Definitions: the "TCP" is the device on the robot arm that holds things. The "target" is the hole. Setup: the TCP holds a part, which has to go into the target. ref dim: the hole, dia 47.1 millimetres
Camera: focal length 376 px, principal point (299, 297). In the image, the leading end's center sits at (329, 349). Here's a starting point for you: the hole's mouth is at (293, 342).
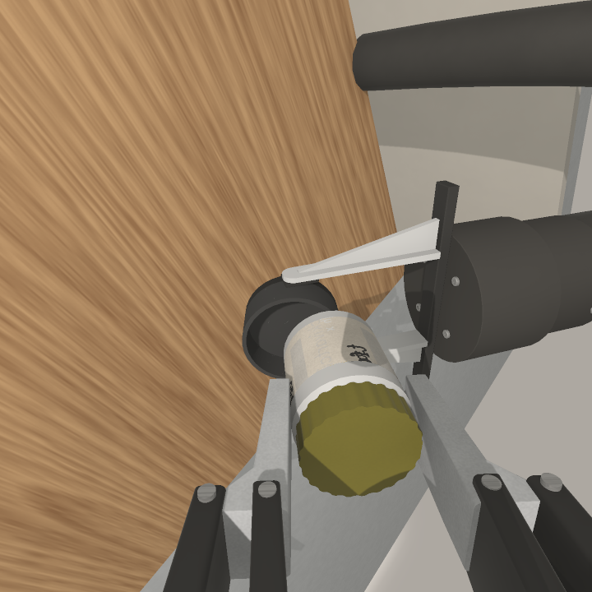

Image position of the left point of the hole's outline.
(247, 347)

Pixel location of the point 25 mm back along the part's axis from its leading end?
(339, 381)

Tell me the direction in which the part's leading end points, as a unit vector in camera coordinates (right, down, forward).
[-0.10, -0.44, 0.89]

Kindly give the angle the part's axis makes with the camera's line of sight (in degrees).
35.7

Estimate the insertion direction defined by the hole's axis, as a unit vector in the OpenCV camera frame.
[-0.05, -0.51, 0.86]

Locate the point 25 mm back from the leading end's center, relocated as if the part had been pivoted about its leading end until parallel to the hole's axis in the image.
(336, 385)

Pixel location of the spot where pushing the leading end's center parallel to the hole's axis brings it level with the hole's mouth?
(328, 343)

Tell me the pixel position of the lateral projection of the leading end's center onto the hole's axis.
(293, 347)

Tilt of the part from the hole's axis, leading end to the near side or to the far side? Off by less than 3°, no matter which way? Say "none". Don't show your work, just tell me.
Far side

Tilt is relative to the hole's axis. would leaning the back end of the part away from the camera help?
yes

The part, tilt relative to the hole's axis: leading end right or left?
Left

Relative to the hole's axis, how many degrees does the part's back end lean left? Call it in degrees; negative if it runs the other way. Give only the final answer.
-3.4

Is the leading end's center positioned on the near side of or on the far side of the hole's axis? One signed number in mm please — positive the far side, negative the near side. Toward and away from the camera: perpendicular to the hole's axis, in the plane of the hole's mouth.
4

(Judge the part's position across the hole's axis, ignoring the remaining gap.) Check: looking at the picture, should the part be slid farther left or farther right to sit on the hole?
Farther left

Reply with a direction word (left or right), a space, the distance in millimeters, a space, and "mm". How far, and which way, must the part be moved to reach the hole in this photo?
left 17 mm
